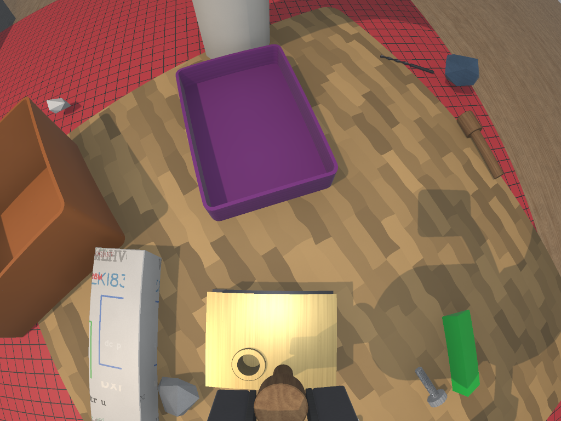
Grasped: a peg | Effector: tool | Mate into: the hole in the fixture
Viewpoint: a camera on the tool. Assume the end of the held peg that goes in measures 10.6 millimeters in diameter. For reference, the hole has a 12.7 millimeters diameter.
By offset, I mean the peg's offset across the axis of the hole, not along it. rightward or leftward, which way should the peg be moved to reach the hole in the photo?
leftward

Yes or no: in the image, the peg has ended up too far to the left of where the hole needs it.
No

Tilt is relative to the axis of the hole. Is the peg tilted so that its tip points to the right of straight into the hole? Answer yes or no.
yes

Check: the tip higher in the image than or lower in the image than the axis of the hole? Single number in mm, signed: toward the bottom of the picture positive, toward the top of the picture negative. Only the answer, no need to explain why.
4

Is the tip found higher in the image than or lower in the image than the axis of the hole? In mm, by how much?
Lower, 4 mm

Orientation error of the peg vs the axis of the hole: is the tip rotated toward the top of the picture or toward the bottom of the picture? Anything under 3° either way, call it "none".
none
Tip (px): (283, 373)
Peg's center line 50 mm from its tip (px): (281, 397)
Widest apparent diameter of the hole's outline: 23 px
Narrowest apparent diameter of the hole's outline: 21 px
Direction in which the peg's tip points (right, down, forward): [0.02, 0.32, 0.95]
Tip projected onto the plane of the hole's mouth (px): (283, 372)
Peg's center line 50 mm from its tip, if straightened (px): (285, 400)
